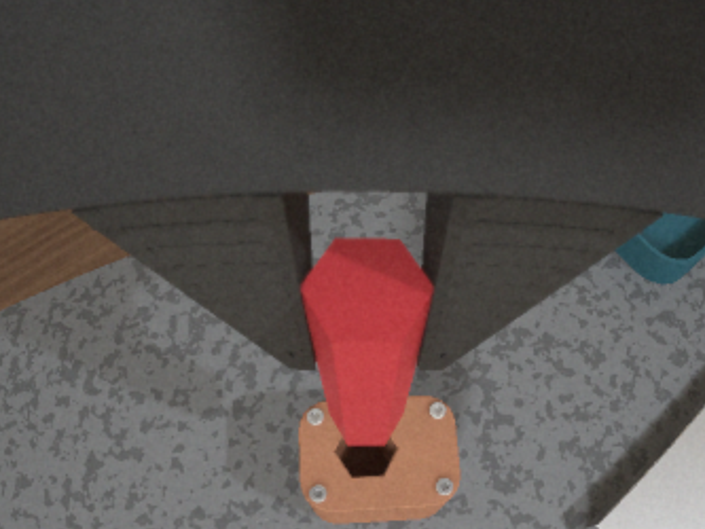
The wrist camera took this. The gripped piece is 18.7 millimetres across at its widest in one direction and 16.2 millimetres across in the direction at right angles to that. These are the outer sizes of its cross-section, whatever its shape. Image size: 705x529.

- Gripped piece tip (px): (366, 414)
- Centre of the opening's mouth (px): (366, 449)
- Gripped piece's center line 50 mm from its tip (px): (366, 338)
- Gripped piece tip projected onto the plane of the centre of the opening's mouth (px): (365, 446)

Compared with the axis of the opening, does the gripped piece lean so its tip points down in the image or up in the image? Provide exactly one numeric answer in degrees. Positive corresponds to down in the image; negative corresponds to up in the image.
-2

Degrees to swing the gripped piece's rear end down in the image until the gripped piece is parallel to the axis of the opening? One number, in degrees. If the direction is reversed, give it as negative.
-2

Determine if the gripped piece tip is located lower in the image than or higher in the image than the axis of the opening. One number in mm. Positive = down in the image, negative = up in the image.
-1
